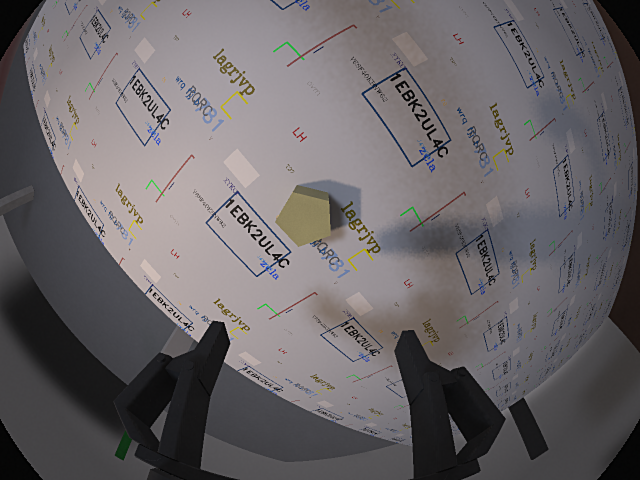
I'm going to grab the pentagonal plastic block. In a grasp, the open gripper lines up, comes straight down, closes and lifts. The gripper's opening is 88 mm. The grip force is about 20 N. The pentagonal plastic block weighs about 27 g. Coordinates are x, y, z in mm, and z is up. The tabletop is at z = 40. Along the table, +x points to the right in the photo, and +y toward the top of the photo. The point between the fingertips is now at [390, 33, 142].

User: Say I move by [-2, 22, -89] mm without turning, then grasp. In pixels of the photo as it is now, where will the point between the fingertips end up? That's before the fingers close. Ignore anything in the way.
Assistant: [313, 231]

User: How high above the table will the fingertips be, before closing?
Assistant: 13 mm

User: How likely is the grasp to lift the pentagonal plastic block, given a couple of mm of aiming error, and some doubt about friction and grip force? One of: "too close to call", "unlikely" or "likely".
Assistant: likely

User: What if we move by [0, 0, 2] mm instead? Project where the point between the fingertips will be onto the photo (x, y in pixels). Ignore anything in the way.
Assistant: [312, 344]

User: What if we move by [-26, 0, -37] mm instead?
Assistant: [272, 295]
